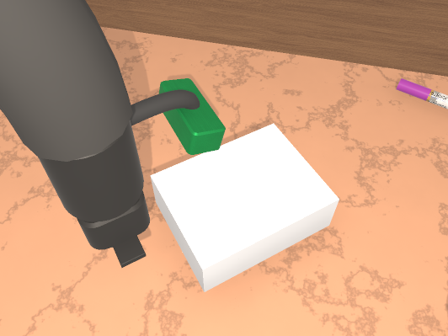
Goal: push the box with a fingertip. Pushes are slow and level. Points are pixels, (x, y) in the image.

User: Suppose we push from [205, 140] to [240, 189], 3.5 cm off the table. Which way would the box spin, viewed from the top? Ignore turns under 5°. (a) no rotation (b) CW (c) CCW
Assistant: a

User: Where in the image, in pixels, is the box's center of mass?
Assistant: [241, 201]

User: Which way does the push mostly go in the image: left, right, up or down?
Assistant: down
